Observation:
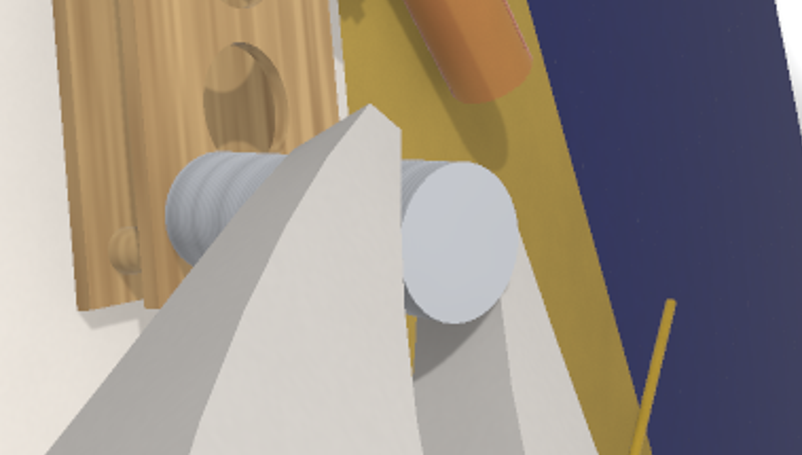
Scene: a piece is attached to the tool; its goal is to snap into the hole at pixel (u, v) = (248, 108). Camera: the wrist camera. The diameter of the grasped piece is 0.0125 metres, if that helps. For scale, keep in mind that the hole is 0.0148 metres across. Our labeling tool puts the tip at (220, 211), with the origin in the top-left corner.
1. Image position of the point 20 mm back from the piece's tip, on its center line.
(334, 226)

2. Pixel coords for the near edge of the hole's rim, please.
(204, 110)

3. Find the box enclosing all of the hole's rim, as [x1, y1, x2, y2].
[203, 42, 288, 173]

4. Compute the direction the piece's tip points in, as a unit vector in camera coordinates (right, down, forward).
[-0.65, 0.00, 0.76]

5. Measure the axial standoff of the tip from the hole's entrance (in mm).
2.3

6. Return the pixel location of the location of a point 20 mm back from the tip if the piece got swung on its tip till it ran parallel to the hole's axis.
(384, 198)

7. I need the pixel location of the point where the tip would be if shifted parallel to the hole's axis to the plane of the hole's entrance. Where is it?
(202, 213)

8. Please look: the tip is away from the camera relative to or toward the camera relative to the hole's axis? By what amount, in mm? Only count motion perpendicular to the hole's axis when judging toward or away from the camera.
9.3 mm toward

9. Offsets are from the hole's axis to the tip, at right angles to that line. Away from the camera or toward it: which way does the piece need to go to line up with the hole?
away

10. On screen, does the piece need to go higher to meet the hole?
Yes

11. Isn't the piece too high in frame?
No

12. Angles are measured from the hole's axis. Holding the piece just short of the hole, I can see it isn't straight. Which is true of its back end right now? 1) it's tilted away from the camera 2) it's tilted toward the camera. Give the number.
2

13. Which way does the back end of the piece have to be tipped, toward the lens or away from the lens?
Away from the lens
